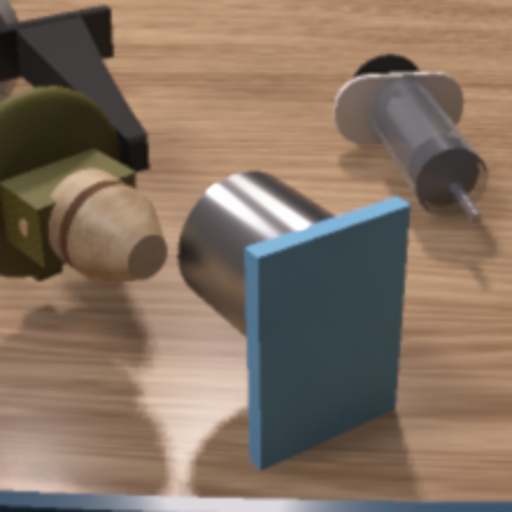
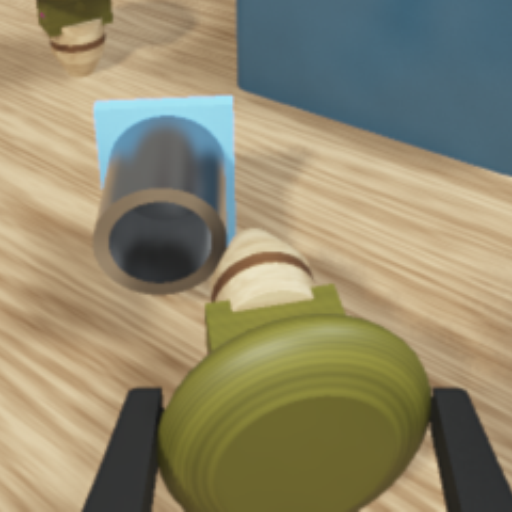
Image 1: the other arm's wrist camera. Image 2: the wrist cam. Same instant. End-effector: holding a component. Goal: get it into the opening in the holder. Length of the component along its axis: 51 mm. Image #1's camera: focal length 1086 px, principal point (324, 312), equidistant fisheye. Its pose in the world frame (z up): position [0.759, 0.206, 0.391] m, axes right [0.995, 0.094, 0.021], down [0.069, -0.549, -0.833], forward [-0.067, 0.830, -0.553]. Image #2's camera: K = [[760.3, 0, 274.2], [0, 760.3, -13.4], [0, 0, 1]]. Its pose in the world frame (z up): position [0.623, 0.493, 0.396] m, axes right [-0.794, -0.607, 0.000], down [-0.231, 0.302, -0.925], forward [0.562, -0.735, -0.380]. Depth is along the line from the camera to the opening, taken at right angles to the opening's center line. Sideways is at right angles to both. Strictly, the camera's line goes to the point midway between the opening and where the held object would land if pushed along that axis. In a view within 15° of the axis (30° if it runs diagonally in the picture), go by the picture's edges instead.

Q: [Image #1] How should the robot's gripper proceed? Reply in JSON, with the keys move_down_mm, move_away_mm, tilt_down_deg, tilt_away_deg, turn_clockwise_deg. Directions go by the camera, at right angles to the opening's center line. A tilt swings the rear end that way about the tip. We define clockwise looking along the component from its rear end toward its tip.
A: {"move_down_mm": -15.0, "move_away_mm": 13.2, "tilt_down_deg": -5, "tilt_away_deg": 5, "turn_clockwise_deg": 0}
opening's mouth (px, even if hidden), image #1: (238, 237)
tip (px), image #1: (147, 257)
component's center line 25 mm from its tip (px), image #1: (81, 214)
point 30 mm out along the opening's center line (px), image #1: (168, 184)
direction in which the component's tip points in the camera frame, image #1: [0.69, 0.41, -0.59]
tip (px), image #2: (251, 247)
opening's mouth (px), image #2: (160, 243)
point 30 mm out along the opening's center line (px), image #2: (150, 355)
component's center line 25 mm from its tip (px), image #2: (274, 336)
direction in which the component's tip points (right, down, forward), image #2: [-0.20, -0.37, 0.91]
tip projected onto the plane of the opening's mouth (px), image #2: (250, 237)
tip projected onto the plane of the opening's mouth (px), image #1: (155, 264)
